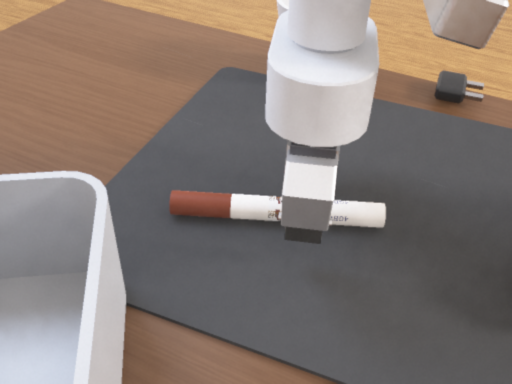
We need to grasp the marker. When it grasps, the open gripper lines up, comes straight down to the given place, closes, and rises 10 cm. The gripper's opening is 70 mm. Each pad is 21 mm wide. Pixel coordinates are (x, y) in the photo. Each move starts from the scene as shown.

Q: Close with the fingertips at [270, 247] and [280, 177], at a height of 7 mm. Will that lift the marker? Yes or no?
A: Yes

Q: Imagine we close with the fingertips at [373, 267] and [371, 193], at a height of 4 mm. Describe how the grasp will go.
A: It's held firmly, and lifts cleanly.

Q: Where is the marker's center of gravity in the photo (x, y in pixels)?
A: [276, 208]

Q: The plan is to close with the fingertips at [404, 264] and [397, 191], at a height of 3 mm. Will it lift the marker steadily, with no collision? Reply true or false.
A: false

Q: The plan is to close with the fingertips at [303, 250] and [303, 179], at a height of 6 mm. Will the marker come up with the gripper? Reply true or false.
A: true

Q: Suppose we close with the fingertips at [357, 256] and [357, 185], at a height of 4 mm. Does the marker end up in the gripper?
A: Yes

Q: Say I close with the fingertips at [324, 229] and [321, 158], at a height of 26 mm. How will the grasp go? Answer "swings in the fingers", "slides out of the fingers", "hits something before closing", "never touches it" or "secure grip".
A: never touches it

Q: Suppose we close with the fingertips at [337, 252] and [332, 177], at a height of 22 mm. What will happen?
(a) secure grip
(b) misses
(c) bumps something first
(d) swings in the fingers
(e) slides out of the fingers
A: b
